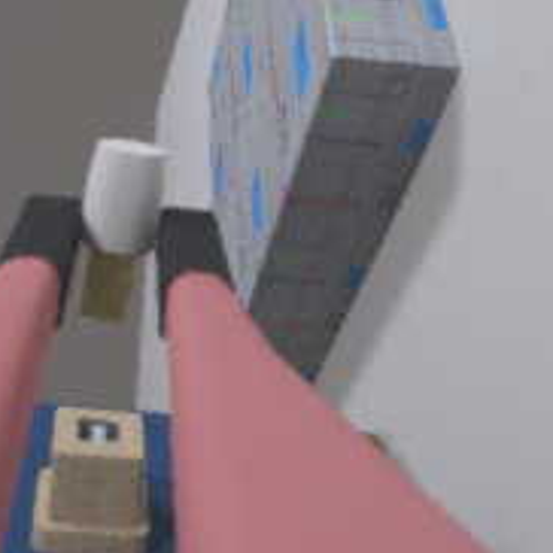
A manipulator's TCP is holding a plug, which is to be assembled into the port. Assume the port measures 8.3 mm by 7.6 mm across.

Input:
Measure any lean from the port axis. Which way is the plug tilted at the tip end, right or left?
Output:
Left
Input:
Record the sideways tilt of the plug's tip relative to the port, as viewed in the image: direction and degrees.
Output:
Left, 3.6°
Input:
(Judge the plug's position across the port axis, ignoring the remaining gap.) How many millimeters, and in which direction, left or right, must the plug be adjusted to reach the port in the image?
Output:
1 mm, right
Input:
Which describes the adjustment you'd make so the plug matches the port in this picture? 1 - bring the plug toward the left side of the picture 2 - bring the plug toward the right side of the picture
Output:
2
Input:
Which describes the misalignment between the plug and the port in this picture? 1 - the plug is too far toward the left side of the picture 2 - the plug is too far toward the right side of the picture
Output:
1
